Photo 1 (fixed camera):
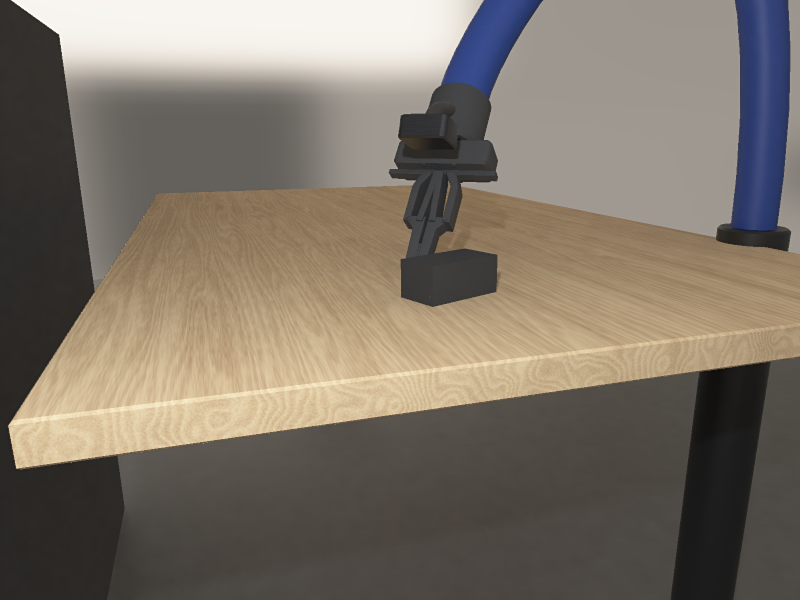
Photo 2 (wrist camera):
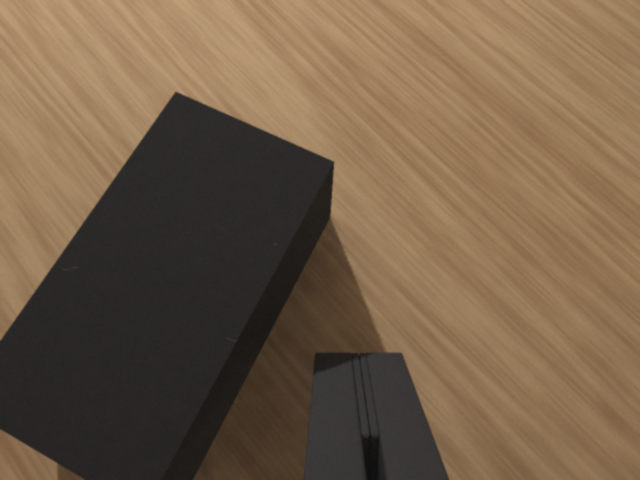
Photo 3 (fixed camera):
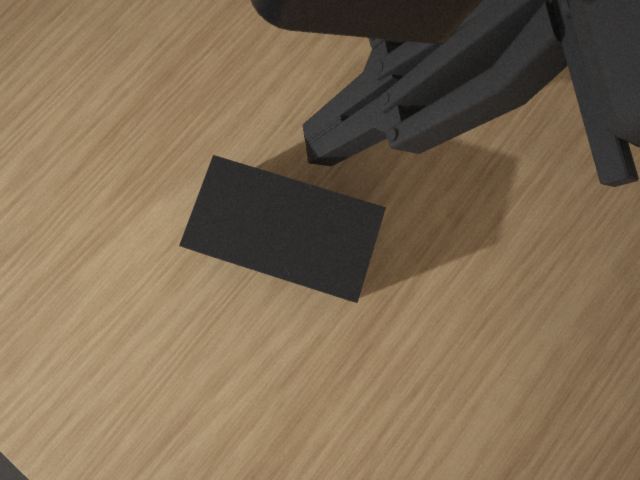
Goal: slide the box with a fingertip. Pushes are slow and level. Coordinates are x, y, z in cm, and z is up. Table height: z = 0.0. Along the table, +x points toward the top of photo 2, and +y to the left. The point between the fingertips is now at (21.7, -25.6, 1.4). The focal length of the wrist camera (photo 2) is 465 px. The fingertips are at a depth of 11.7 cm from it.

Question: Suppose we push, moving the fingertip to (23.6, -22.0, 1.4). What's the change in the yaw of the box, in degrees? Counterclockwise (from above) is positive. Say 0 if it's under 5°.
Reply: 0
